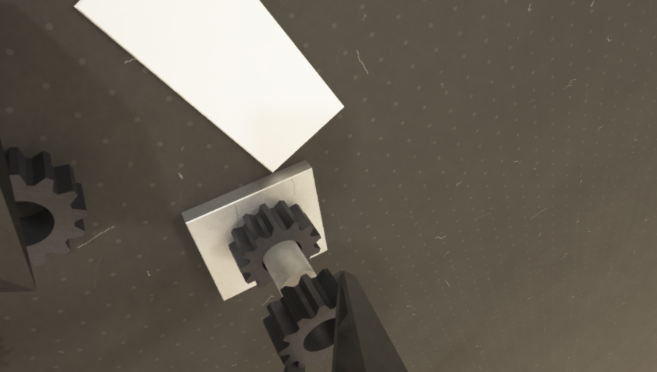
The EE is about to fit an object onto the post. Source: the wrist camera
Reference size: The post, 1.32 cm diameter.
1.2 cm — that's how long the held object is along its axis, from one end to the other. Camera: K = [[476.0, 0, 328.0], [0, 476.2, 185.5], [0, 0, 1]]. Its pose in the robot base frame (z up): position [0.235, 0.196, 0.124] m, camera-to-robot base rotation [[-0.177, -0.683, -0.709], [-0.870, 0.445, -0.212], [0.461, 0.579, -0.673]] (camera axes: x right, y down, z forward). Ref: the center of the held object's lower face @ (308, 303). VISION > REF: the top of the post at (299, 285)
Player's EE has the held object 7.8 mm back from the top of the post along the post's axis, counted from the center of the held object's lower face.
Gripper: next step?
It's lined up and straight, so slide it straight on.
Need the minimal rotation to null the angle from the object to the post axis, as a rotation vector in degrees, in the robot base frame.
[1, 0, 0]
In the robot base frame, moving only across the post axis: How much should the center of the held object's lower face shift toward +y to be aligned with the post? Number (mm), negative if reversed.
0
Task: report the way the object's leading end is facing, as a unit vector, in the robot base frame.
[0.00, -0.01, -1.00]
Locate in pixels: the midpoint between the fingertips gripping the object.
(320, 316)
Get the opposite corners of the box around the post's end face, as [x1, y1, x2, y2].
[280, 270, 317, 299]
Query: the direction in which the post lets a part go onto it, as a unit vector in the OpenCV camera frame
[-0.46, -0.58, 0.67]
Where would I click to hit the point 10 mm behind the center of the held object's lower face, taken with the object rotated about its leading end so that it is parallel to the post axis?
(322, 328)
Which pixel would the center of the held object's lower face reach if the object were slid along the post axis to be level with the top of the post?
(298, 286)
